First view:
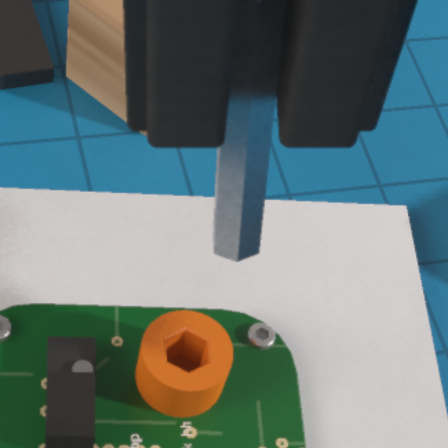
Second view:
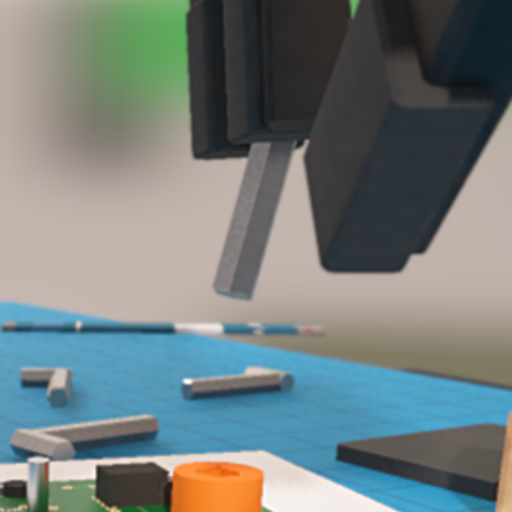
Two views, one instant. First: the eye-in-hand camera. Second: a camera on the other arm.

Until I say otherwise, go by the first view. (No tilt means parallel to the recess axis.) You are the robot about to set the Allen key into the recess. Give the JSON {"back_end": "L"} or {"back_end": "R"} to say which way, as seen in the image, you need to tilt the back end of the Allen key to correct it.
{"back_end": "R"}
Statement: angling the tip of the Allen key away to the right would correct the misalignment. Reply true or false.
false
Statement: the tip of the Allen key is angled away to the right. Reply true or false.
true
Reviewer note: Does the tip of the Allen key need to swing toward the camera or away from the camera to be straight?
The tip needs to swing 14° away from the camera.
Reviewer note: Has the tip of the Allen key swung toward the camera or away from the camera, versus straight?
The tip has swung 14° toward the camera.
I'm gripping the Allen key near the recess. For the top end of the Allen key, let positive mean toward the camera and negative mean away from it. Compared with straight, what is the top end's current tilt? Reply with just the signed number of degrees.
-14
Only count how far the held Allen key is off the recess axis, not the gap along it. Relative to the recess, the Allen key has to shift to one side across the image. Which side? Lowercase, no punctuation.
left
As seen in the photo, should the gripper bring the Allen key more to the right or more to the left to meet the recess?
It should bring it more to the left.
